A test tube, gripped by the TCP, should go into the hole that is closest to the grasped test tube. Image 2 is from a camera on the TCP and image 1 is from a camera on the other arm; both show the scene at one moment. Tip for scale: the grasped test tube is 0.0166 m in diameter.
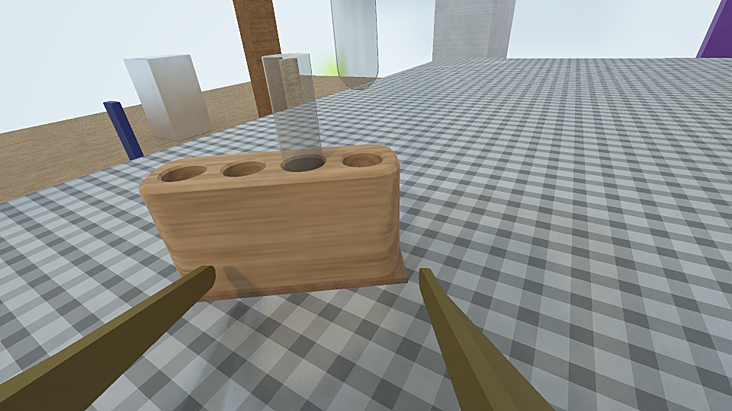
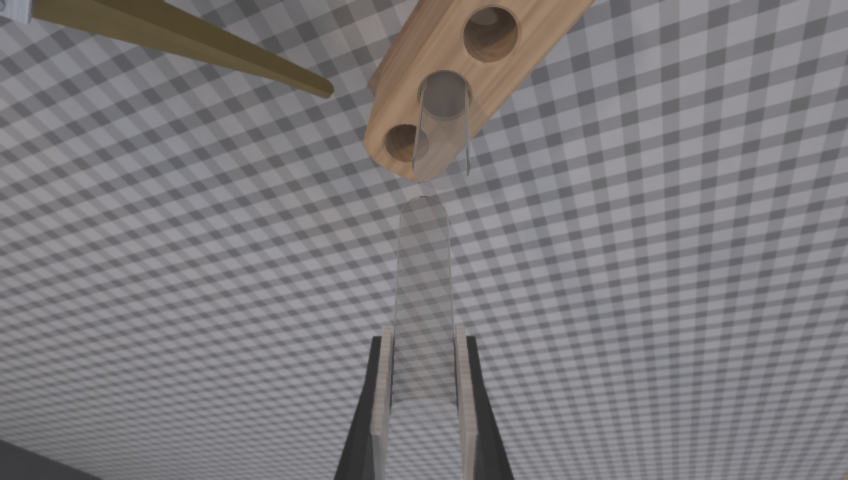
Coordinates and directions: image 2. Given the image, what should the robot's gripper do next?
Swing the test tube's rear end 3 degrees left, pivoting on its tip. Shift the test tube 8.7 mm left and 5.7 mm to the near side. Then slide it straight in.

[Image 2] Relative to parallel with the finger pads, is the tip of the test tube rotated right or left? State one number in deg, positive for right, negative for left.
0
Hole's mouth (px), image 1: (362, 158)
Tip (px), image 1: (359, 89)
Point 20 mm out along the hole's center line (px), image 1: (359, 109)
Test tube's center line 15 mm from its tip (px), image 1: (356, 48)
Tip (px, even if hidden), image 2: (423, 203)
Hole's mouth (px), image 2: (406, 145)
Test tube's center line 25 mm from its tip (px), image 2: (423, 258)
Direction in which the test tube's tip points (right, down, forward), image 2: [0.00, -0.73, 0.68]
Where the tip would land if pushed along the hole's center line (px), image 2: (427, 160)
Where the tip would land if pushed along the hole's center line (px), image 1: (363, 149)

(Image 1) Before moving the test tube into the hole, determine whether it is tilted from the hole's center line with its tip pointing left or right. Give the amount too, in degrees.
Right, 1 degree

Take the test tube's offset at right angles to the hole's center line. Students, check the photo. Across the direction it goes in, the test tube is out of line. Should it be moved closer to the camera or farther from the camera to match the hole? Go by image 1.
Closer

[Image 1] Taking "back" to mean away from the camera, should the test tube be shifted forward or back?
forward

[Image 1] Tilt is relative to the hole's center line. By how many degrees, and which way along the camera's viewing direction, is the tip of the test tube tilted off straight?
3° toward the camera
